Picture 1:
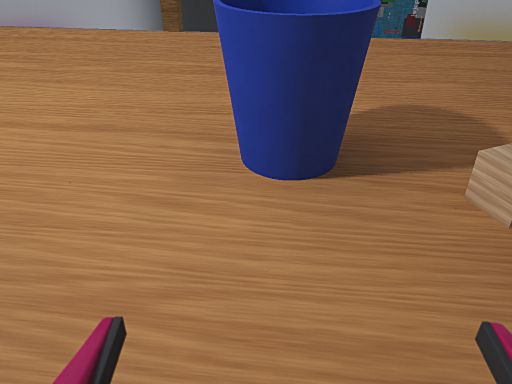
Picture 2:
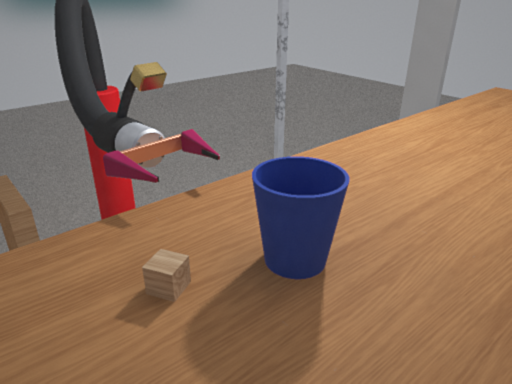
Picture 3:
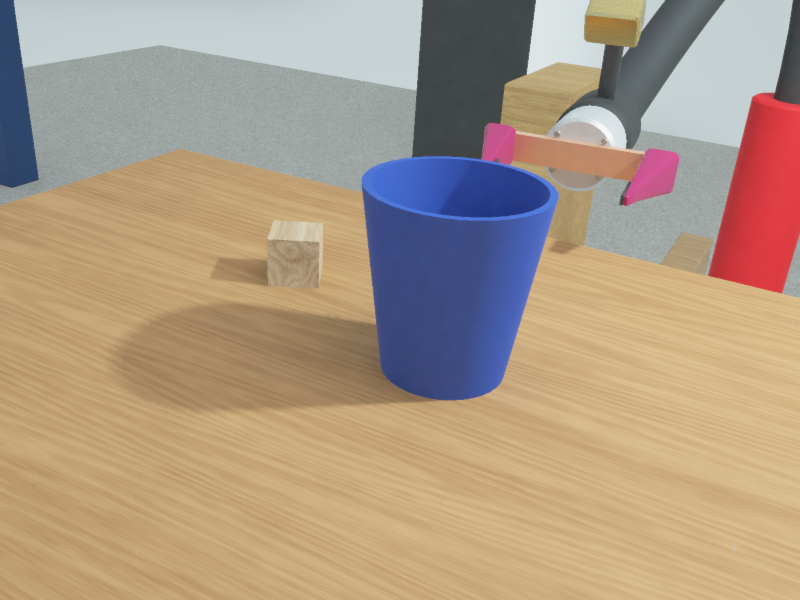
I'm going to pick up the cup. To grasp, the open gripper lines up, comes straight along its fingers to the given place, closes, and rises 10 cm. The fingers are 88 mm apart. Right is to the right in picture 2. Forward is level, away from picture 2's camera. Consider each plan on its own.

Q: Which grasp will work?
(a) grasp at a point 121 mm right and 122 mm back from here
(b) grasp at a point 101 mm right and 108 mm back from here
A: (a)

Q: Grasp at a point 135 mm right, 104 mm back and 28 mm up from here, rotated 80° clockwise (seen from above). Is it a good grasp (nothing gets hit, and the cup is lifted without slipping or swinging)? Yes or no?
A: No

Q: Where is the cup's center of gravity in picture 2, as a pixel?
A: [297, 222]

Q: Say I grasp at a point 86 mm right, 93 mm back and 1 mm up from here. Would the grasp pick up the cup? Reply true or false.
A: false

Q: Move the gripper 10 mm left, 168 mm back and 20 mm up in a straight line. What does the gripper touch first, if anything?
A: Nothing

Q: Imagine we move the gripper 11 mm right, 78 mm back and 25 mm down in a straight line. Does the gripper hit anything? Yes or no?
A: Yes
